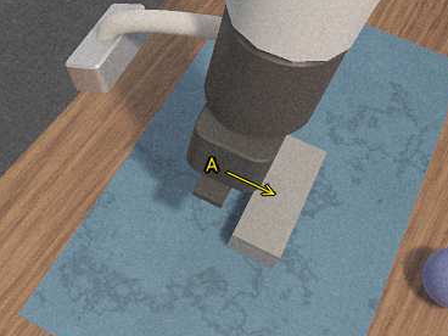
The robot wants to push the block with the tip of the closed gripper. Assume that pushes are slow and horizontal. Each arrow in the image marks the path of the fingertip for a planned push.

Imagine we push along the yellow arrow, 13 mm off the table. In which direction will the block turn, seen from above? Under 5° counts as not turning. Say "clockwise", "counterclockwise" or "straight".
straight
